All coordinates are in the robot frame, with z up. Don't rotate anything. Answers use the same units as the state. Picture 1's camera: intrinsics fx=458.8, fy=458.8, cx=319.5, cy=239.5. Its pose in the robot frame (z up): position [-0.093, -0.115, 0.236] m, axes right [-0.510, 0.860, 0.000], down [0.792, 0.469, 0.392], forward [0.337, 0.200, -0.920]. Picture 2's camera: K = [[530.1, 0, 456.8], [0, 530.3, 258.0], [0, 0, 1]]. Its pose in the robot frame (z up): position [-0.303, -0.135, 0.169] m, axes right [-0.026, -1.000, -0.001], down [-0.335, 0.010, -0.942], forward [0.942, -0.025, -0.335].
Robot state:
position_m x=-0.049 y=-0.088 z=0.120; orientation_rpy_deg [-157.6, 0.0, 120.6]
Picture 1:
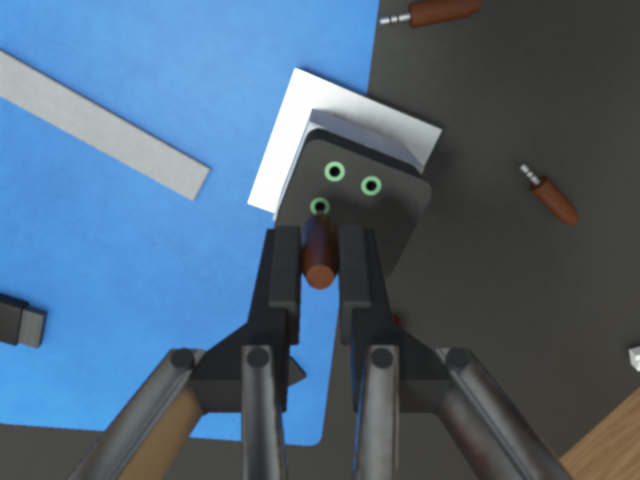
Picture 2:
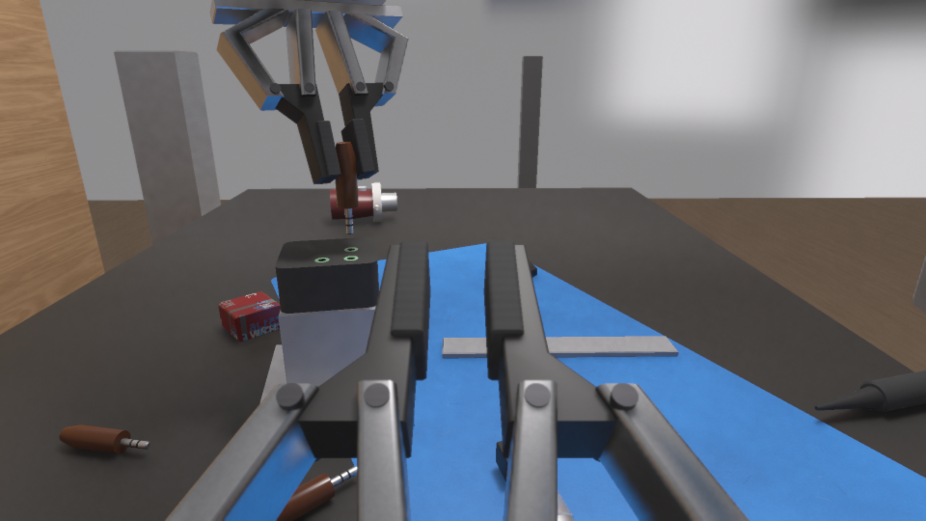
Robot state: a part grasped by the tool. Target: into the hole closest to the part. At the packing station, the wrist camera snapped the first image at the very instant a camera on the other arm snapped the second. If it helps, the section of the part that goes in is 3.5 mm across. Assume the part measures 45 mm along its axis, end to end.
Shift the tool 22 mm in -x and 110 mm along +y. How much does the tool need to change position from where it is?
x=-0.022 y=0.110 z=0.000
